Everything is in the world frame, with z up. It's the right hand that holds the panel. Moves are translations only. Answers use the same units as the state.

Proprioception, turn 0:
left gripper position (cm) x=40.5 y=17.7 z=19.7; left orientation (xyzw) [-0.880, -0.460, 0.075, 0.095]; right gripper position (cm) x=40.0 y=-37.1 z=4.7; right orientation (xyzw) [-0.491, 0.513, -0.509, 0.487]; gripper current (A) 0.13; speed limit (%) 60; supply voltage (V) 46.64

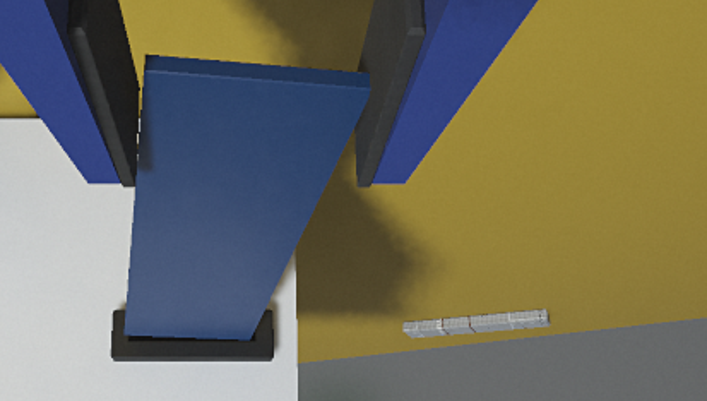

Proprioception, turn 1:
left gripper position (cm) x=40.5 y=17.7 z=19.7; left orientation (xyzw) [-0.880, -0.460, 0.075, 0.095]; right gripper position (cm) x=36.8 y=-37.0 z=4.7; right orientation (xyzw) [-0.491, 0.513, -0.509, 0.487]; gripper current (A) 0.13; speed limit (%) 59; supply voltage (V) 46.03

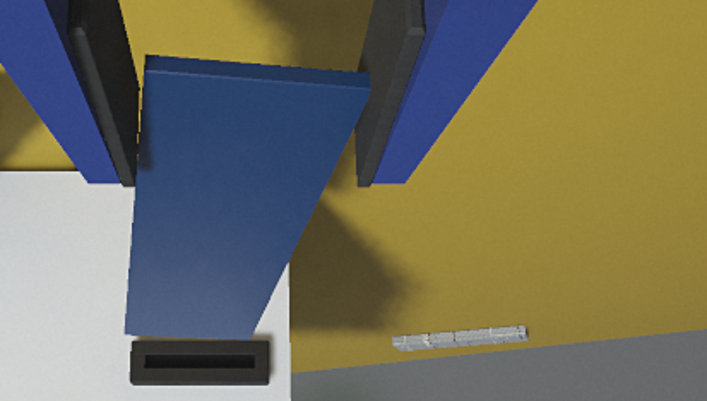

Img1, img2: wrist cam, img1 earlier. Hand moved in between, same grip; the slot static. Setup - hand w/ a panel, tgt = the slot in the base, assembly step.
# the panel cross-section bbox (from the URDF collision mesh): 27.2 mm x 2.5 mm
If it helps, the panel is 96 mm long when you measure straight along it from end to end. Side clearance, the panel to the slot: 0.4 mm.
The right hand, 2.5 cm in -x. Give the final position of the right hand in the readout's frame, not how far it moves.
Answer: x=34.3 y=-37.0 z=4.7
